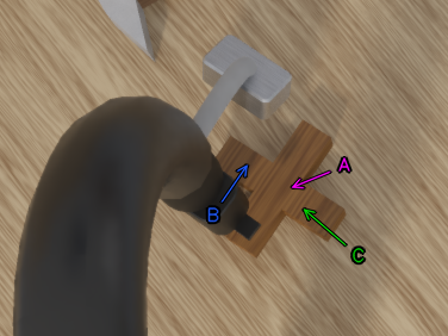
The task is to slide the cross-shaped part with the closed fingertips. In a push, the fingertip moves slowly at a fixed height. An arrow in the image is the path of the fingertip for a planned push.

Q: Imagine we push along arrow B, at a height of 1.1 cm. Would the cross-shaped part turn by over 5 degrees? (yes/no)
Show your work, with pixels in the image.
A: The push goes from [221, 201] to [246, 165].
In the image, it goes mostly up.
The center of mass is at [279, 189].
The push's line passes left of the center of mass.
Pushing up, left of the center of mass, turns it clockwise.
Answer: yes
